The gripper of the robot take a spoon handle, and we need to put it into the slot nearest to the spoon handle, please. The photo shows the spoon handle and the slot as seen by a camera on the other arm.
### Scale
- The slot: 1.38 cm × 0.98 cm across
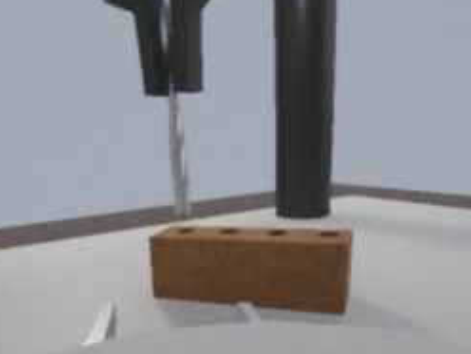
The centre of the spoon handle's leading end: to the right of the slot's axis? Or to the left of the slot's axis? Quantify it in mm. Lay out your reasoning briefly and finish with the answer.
Leading end at (183, 218), slot at (185, 230)
Gap along the axis ≈ 7.5 mm
Pushed straight in, it lands at (184, 230)
Its miss has a component of 1.2 px to the left
Scale that way ≈ 1.72 px/mm
Offset = 1.2 / 1.72 = 0.7 mm
So: 0.7 mm left
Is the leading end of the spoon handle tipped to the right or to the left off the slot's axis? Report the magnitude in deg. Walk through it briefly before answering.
Leading end at (183, 218)
50 mm back along its center line: (176, 126)
If it were straight, that would be at (178, 126)
The difference has a component of 2.7 px to the left
At about 1.85 px/mm, that's 2.7 / 1.85 = 1.5 mm
Its rear end leans asin(1.5 / 50) = 2° that way, so its leading end points to the right
So: 2° right
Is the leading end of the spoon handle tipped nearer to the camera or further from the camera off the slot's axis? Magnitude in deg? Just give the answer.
1° nearer
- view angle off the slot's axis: 78°
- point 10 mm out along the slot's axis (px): (184, 213)
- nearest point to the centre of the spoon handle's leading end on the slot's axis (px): (184, 217)
